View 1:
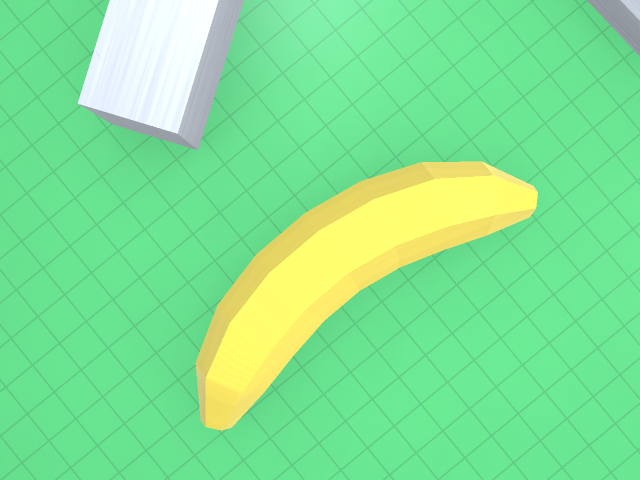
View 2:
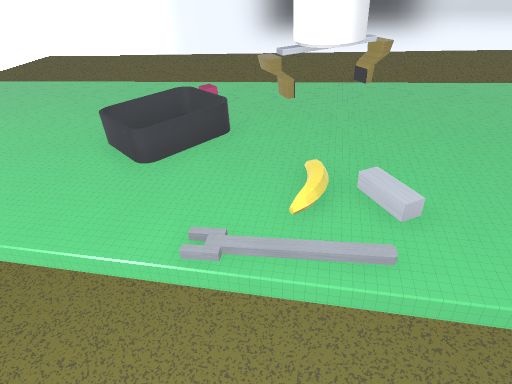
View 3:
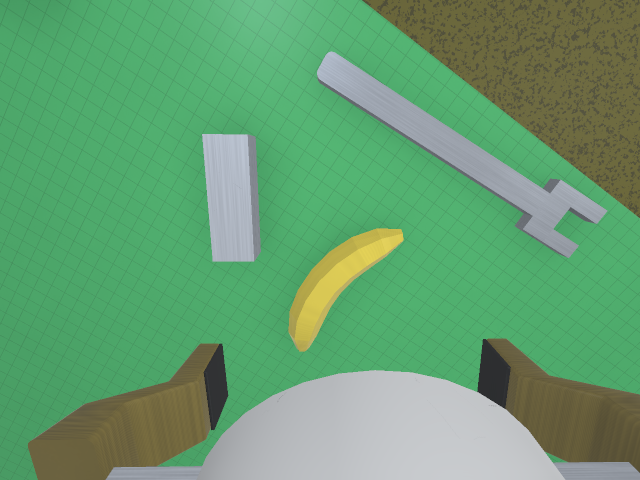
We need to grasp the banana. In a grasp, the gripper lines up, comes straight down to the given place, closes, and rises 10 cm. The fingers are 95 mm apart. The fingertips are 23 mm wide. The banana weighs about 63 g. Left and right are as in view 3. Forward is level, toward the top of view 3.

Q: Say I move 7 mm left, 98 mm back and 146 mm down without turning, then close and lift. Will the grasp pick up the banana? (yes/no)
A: no

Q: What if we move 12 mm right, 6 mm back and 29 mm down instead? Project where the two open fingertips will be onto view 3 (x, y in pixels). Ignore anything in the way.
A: (270, 341) and (475, 337)

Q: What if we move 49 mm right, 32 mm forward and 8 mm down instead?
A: (354, 283) and (611, 278)

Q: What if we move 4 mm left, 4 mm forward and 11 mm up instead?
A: (203, 380) and (484, 376)

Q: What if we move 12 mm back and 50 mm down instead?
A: (254, 330) and (433, 327)

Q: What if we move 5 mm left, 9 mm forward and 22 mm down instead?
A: (227, 320) and (447, 316)

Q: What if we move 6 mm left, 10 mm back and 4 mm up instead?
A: (209, 398) and (465, 395)

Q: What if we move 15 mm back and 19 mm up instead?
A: (212, 444) and (500, 441)
